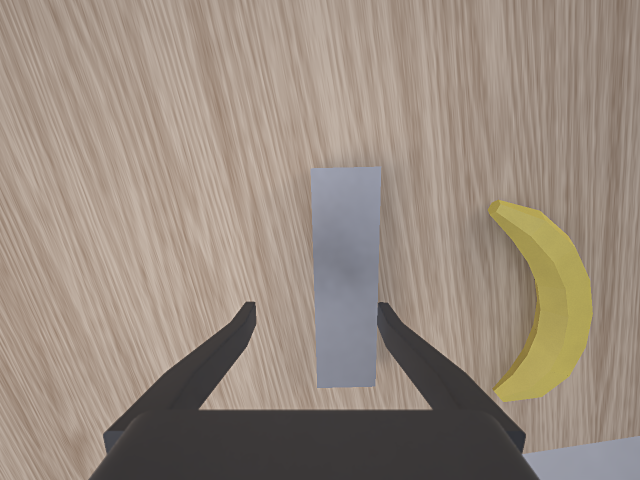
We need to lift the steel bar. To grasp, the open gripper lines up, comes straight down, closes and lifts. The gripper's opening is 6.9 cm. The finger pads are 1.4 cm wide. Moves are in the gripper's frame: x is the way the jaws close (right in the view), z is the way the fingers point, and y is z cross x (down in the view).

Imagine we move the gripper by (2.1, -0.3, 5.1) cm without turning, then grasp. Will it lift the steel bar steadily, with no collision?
Yes

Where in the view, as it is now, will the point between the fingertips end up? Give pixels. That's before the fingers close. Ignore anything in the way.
(345, 276)

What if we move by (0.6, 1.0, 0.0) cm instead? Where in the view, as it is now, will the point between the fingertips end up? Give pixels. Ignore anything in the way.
(327, 329)

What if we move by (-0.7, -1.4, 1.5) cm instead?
(305, 280)

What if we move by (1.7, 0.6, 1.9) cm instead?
(344, 308)

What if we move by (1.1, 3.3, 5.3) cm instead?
(331, 318)
